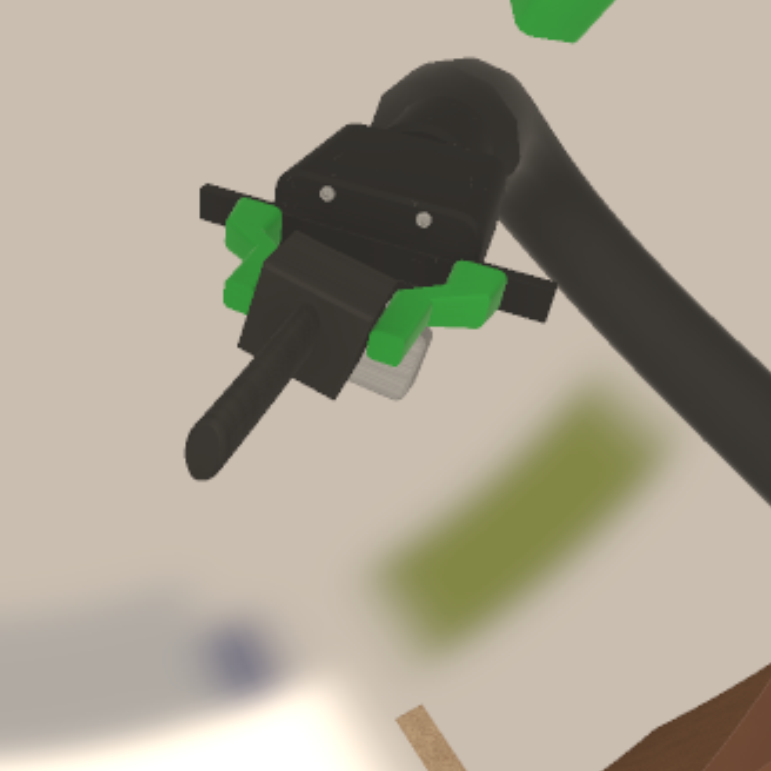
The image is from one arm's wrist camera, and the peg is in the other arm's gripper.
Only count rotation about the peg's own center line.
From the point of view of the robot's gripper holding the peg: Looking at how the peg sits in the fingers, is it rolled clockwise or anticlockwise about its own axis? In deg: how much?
11.5° anticlockwise

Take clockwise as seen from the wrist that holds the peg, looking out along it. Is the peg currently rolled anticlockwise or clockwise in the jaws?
Anticlockwise

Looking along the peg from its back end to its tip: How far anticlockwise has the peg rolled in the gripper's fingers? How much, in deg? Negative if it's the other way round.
11.5

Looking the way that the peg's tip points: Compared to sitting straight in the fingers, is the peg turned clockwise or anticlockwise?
Anticlockwise
